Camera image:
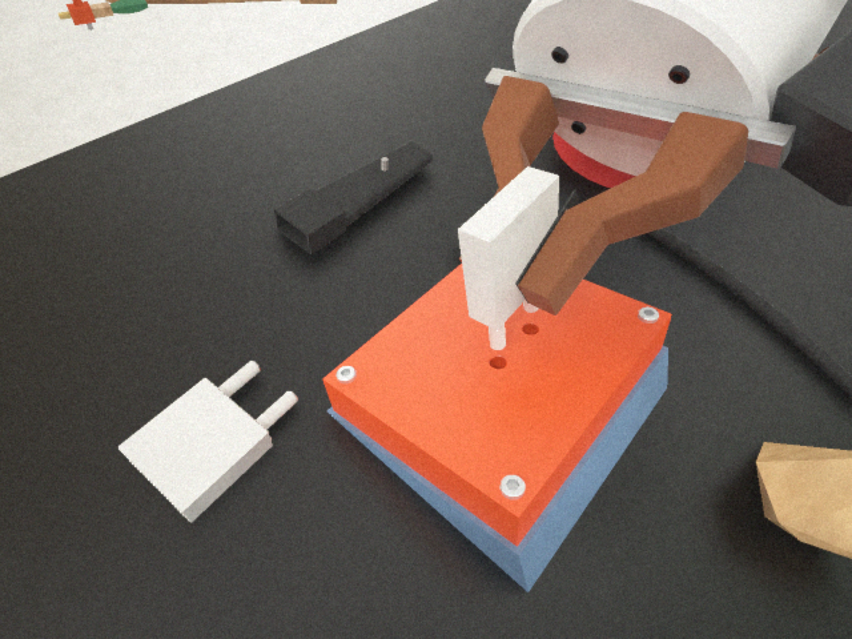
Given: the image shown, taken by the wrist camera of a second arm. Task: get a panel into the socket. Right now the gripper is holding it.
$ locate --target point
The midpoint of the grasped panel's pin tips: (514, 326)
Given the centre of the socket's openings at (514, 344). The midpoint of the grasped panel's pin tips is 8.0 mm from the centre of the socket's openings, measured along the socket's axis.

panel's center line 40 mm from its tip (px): (510, 223)
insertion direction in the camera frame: [0.11, 0.72, 0.68]
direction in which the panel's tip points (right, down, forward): [0.16, 0.67, 0.72]
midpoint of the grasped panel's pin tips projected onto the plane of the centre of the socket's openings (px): (514, 344)
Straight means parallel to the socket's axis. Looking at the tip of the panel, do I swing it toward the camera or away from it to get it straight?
Toward
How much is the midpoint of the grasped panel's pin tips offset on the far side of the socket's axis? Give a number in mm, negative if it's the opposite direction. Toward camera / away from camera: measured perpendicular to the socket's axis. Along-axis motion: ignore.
0.2
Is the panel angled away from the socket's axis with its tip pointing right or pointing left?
right
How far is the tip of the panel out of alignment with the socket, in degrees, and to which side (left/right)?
2 degrees, right
